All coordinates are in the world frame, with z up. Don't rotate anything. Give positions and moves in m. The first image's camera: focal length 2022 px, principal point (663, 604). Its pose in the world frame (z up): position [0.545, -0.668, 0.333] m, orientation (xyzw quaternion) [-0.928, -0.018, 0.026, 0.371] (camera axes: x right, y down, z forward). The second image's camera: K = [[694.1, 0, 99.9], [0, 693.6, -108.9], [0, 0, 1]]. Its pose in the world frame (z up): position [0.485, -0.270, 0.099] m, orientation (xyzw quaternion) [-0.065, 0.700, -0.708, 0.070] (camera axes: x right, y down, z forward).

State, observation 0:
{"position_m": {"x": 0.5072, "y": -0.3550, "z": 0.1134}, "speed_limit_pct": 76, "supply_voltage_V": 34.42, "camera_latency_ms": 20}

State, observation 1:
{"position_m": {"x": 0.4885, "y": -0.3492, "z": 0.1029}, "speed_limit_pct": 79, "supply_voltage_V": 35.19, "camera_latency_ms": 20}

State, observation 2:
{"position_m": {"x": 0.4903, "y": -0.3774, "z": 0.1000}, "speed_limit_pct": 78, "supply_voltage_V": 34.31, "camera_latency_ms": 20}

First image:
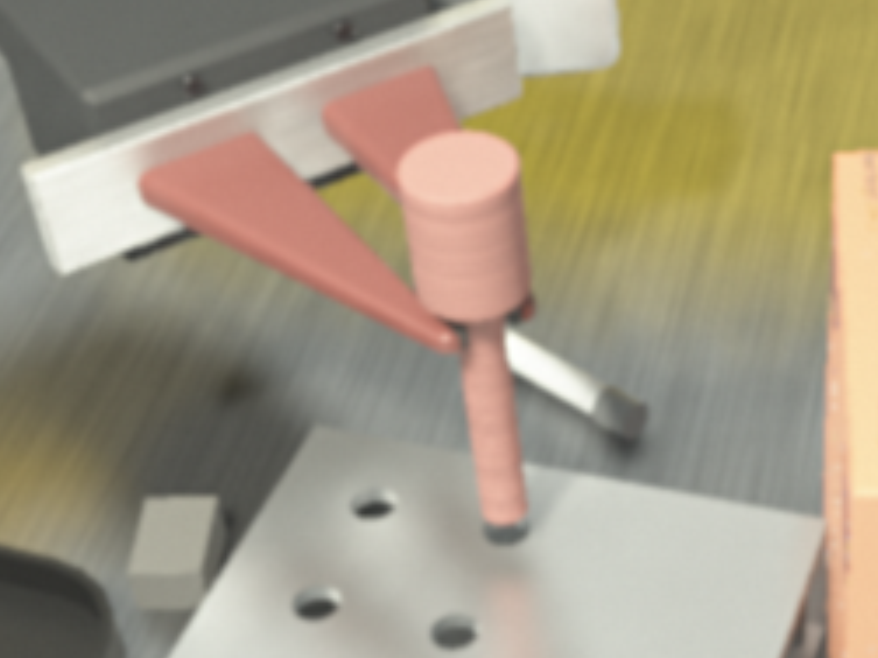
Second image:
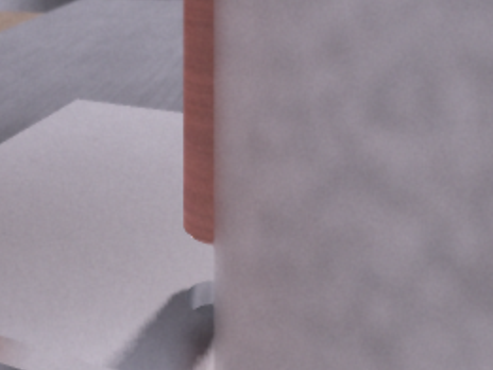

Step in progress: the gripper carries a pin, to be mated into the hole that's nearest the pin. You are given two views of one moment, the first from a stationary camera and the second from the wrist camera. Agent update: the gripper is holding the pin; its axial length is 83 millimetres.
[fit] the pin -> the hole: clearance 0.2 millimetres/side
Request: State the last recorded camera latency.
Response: 20 ms
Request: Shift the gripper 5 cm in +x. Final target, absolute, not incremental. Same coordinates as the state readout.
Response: {"x": 0.5403, "y": -0.3774, "z": 0.1000}
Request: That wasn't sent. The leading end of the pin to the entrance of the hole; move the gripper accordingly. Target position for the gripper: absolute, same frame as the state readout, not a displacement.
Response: {"x": 0.4895, "y": -0.3747, "z": 0.0919}
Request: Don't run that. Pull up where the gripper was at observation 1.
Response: {"x": 0.4885, "y": -0.3492, "z": 0.1029}
